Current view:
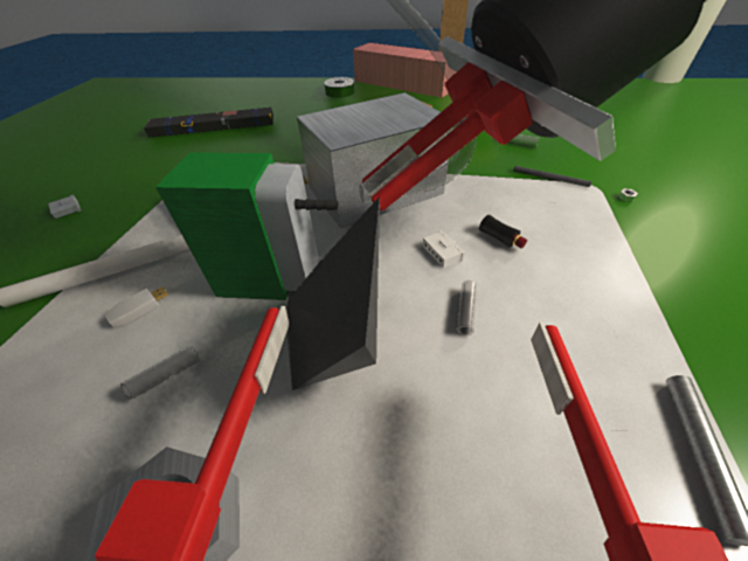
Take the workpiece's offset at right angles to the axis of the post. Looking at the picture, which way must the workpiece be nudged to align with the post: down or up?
Down
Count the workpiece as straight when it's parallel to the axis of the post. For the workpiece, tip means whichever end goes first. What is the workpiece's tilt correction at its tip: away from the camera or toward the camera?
The tip needs 18° away from the camera.
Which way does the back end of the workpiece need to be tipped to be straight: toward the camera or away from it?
The back end needs to be tipped toward the camera.
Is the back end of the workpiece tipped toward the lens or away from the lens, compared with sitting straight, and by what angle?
Away from the lens, 18°
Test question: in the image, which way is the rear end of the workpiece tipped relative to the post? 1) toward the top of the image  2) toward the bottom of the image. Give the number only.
1
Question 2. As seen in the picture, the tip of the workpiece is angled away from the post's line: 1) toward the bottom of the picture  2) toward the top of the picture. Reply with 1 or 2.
1
